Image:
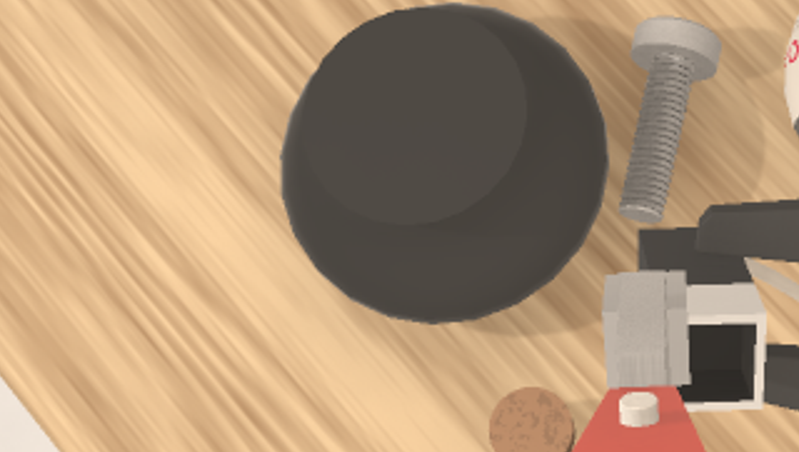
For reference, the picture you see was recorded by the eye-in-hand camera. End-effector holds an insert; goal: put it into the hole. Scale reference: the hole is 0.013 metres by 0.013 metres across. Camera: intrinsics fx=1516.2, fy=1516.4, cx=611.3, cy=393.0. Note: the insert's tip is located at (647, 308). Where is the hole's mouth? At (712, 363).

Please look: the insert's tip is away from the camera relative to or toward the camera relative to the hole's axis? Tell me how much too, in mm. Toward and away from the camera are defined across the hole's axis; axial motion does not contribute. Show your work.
Tip at (647, 308), hole at (712, 363)
Gap along the axis ≈ 11.1 mm
Pushed straight in, it lands at (640, 279)
Its miss has a component of 100.2 px toward the camera
Scale that way ≈ 5.95 px/mm
Offset = 100.2 / 5.95 = 16.8 mm
Answer: toward, 16.8 mm
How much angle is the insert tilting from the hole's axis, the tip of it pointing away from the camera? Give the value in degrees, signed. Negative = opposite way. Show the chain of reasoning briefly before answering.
Tip at (647, 308)
30 mm back along its center line: (645, 399)
If it were straight, that would be at (669, 400)
The difference has a component of 6.6 px toward the camera
At about 7.04 px/mm, that's 6.6 / 7.04 = 0.9 mm
Its rear end leans asin(0.9 / 30) = 2° that way, so its tip points away from the camera
Answer: 2
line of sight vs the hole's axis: 26°
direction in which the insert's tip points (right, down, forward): [0.03, -0.44, 0.90]
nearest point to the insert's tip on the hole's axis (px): (722, 395)
